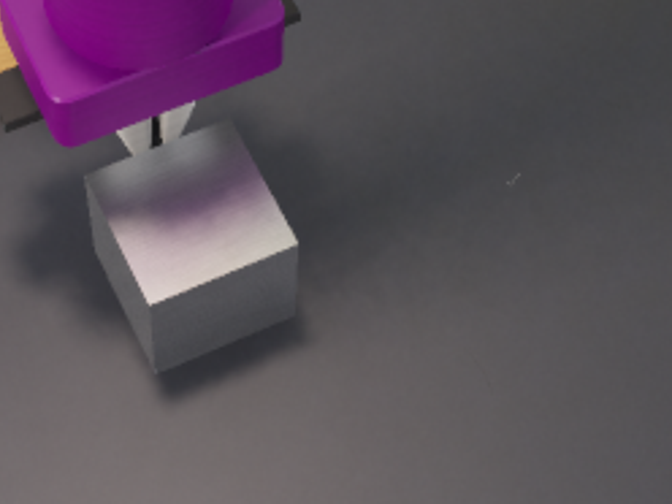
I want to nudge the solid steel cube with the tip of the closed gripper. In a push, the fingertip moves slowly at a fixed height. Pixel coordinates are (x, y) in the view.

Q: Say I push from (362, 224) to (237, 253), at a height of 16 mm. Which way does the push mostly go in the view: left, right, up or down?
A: left

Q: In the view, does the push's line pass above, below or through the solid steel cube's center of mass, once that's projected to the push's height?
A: Through it

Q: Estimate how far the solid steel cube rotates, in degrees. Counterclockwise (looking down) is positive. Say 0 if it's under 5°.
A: 0
